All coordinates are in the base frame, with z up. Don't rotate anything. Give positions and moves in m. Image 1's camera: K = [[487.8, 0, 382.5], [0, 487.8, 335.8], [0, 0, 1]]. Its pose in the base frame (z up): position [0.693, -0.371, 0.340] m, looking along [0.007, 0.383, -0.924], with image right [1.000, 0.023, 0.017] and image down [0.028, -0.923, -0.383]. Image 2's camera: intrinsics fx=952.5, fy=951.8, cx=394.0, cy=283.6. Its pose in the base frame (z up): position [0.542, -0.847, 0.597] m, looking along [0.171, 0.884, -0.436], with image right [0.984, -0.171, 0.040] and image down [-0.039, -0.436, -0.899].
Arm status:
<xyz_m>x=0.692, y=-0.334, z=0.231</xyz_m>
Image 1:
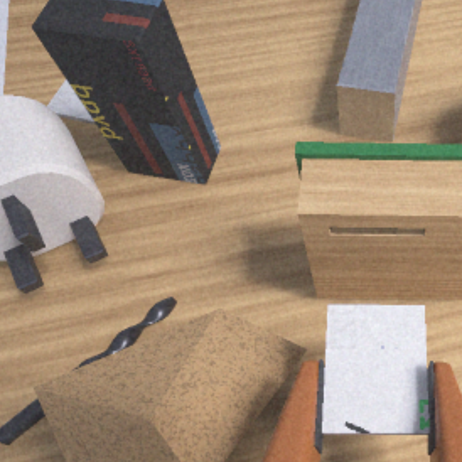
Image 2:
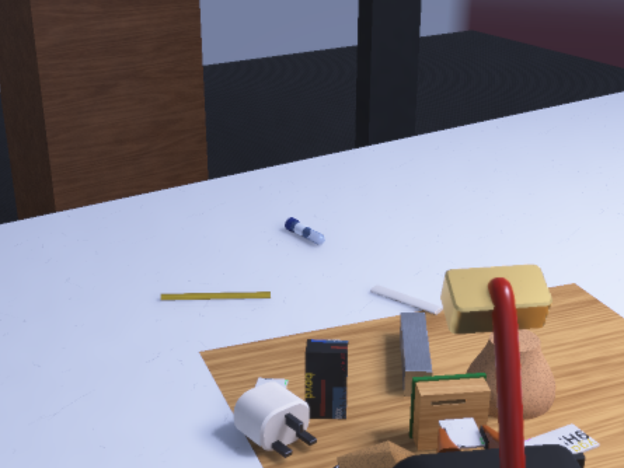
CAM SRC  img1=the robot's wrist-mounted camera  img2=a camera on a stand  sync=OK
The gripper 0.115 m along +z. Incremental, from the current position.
x=0.000, y=0.000, z=0.115
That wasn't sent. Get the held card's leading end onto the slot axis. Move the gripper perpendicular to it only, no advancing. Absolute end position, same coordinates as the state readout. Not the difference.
x=0.692, y=-0.334, z=0.231
